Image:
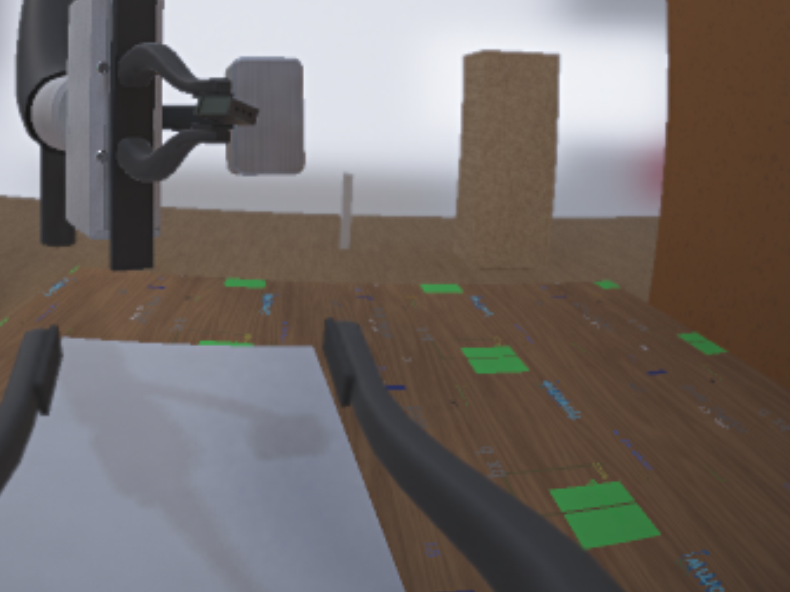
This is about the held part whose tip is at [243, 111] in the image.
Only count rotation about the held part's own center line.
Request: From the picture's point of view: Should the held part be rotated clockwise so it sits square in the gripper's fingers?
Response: no

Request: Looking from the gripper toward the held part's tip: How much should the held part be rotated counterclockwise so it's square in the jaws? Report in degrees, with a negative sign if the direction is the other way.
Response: -19
